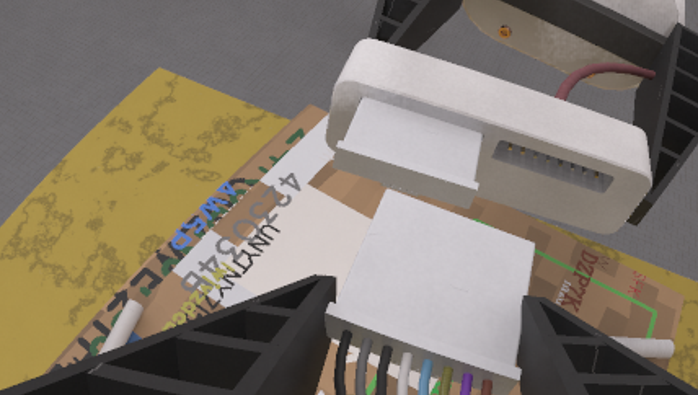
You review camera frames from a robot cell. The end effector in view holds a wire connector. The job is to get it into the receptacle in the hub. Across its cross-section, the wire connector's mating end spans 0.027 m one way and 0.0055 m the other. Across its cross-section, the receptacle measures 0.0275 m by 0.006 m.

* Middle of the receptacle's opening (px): x=553, y=167
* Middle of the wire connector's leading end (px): x=457, y=225
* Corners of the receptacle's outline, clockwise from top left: x=499, y=139, x=615, y=177, x=603, y=194, x=490, y=158
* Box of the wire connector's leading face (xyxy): [380, 186, 536, 261]
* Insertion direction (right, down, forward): [0.11, -0.71, 0.70]
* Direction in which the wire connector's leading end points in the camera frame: [0.17, -0.64, 0.75]
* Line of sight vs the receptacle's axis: 43°
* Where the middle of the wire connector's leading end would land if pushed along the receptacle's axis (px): x=478, y=114
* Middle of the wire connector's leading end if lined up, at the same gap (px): x=548, y=279
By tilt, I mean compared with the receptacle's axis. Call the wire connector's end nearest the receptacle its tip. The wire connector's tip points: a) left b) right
b
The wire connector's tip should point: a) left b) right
a
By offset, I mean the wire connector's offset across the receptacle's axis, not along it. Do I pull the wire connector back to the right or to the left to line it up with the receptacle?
right
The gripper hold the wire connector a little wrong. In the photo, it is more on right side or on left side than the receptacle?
Left side
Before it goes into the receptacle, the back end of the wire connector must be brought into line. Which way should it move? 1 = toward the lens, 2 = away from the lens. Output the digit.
2
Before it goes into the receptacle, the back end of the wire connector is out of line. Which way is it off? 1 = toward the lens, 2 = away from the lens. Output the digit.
1
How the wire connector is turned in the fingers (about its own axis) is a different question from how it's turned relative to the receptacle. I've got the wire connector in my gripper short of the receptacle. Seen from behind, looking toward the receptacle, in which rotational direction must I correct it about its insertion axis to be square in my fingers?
Counter-clockwise
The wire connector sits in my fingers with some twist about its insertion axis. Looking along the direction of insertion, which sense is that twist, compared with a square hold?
Clockwise
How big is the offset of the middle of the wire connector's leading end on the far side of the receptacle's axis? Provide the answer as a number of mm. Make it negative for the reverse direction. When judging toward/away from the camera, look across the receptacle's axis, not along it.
-12.6
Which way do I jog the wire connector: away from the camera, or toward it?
away
